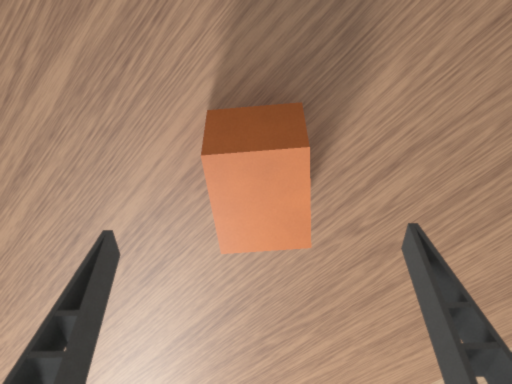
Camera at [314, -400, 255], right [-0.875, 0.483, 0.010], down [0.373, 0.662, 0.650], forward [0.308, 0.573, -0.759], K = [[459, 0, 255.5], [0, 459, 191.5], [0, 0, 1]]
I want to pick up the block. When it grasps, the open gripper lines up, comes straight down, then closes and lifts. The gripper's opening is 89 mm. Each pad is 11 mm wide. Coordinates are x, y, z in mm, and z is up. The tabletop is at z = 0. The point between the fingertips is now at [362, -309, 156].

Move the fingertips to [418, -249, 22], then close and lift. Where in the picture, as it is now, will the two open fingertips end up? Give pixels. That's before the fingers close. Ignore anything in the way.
[154, 174] and [292, 171]

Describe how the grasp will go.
A finger hits the block on the way in.

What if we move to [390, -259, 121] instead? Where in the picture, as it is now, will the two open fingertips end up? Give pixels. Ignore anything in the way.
[157, 272] and [356, 267]

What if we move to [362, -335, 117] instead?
[90, 111] and [351, 105]
